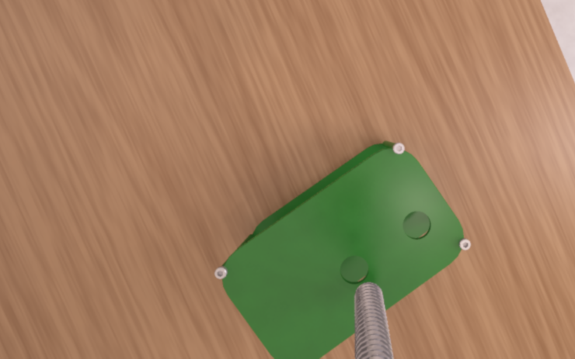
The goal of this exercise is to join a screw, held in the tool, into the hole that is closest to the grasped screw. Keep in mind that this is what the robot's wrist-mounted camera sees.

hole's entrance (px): (354, 269)
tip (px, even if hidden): (368, 295)
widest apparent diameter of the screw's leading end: 26 px
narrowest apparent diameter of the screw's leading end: 26 px
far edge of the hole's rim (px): (355, 284)
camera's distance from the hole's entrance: 17.5 cm
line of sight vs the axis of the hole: 28.3 deg
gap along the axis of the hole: 9 mm
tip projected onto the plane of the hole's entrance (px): (367, 285)
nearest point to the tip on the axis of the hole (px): (355, 278)
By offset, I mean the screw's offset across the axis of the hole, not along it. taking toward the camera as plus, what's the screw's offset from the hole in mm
-10 mm
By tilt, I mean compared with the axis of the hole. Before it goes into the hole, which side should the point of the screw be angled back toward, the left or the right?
It should be angled back toward the left.
